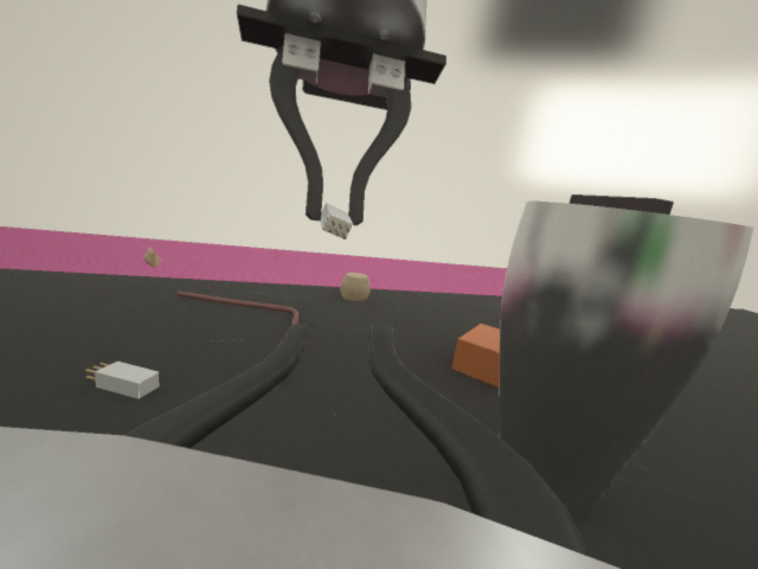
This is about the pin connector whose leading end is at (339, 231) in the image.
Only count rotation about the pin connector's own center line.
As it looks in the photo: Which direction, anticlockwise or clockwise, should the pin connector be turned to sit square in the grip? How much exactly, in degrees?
anticlockwise, 17.9 degrees
